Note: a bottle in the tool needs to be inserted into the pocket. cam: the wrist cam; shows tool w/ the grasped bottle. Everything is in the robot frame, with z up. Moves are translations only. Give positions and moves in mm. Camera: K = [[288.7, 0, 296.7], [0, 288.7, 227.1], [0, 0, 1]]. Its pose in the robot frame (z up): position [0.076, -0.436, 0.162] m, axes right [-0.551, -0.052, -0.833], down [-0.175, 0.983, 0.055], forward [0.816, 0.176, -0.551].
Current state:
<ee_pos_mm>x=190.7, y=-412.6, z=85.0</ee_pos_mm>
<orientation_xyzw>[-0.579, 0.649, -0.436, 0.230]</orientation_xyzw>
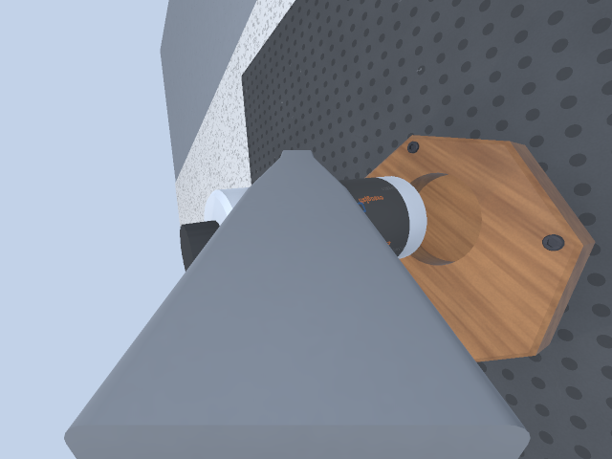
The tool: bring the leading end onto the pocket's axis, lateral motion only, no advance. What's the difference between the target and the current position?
x=-18.2, y=-1.3, z=0.0
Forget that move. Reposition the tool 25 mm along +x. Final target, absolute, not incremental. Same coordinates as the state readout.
x=215.7, y=-412.6, z=85.0
